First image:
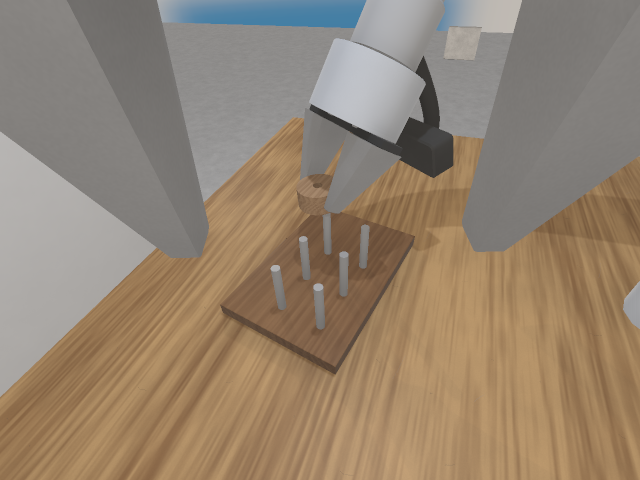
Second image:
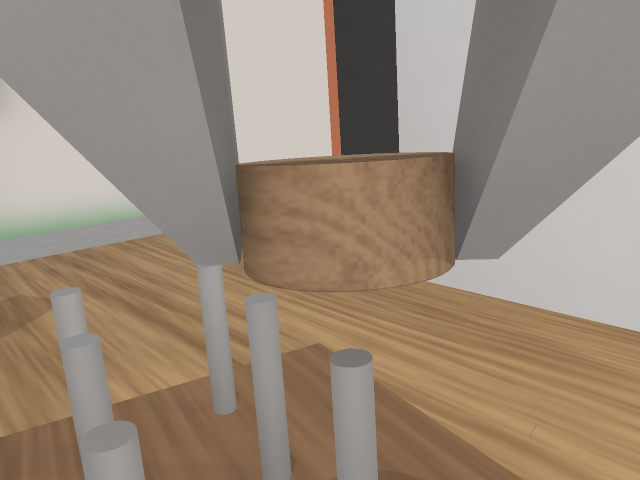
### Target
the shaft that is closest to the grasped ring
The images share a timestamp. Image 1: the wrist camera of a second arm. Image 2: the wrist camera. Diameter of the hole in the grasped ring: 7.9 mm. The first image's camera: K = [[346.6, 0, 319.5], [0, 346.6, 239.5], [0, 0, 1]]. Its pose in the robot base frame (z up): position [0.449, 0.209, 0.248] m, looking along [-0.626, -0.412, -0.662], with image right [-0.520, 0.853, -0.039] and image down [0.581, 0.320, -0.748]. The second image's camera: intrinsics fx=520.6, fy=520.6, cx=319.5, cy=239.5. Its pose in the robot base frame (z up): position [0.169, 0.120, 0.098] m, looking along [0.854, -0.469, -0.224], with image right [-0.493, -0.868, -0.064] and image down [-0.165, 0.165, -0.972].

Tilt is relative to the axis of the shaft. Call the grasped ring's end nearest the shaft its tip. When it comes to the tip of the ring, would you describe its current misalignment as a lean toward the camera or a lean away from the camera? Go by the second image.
Toward
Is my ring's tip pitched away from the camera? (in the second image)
No.
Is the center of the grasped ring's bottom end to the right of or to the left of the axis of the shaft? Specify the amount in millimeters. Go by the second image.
0 mm
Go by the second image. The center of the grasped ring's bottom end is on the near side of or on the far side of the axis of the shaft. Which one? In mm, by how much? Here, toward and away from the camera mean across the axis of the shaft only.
6 mm to the far side
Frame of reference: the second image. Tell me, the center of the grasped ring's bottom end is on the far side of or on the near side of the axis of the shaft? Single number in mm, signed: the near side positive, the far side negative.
-6
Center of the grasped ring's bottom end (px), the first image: (319, 202)
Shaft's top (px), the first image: (326, 214)
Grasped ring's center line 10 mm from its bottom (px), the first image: (318, 193)
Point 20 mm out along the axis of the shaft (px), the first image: (326, 195)
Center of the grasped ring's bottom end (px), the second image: (348, 262)
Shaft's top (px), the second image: (351, 357)
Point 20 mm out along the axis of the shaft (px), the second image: (344, 241)
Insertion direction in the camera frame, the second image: [0.06, 0.97, 0.22]
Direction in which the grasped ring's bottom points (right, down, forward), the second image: [0.05, 0.98, 0.19]
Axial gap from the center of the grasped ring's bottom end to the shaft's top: 15 mm
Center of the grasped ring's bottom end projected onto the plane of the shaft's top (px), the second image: (352, 341)
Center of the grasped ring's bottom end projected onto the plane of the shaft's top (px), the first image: (319, 216)
